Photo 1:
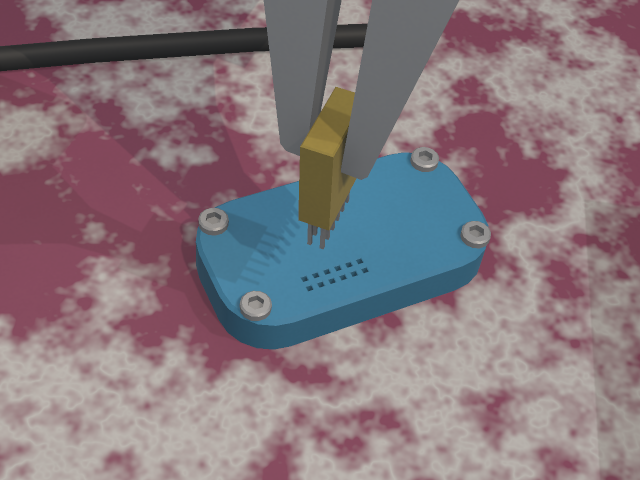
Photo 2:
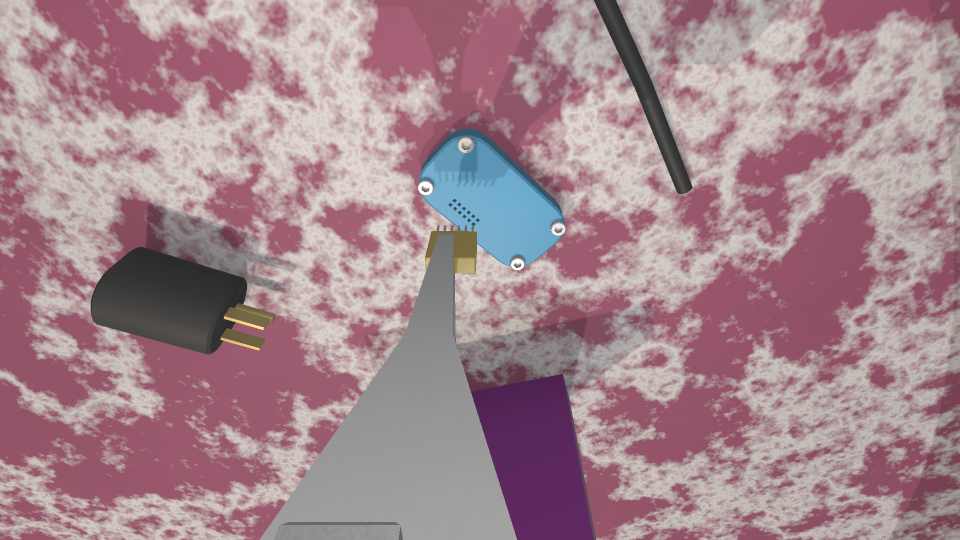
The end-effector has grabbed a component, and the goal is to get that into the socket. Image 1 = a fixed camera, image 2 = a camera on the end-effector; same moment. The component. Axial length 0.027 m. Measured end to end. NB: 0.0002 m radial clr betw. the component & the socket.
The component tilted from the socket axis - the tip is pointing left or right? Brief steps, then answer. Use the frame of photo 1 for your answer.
Tip at x=328, y=221
20 mm back along its center line: x=332, y=149
If it were straight, that would be at x=338, y=150
The difference has a component of 5.5 px left
At about 5.61 px/mm, that's 5.5 / 5.61 = 1.0 mm
Its back end leans asin(1.0 / 20) = 3° that way, so its tip points right
=> right
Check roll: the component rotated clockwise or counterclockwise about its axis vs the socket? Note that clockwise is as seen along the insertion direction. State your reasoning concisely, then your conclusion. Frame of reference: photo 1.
Across its tip, its midline runs from x=320, y=219 to x=336, y=224
Matched to the socket, that would run from x=324, y=215 to x=332, y=227
So it's rolled about 43° counterclockwise
=> counterclockwise
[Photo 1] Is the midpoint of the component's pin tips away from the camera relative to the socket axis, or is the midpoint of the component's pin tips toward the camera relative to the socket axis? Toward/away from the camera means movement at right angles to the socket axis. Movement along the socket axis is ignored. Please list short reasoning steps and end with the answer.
Photo 1: tip at x=328, y=221, socket at x=335, y=274
Photo 2: tip at x=455, y=229, socket at x=464, y=212
Let g be the gap along the axis, d the offset away from photo 1's camera, and s the offset to the right in photo 1
s ≈ -2.8 mm
In photo 1 it looks 9.8 mm out along the axis: 0.6 g + 0.8 d + 0.01 s = 9.8
In photo 2 it looks -2.6 mm across the axis (right is positive): 0.94 d + 0.35 s = -2.6
Solving: g = 18.7 mm, d = -1.7 mm
=> toward
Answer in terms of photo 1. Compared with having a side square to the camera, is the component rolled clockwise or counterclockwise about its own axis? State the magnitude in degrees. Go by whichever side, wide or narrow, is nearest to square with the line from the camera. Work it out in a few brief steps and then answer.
Across its tip, its midline runs from x=320, y=219 to x=336, y=224
Square to the camera, that would run from x=320, y=221 to x=337, y=222
So it's rolled about 19° clockwise
=> clockwise, 19°
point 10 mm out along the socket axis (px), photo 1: x=339, y=244
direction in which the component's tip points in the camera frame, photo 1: [-0.03, 0.63, 0.78]
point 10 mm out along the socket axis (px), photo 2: x=463, y=224
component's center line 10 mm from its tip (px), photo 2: x=454, y=241
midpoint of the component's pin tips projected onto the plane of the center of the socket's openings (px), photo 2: x=458, y=207
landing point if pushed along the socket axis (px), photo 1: x=320, y=278
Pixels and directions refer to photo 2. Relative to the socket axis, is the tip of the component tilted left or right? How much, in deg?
right, 1°
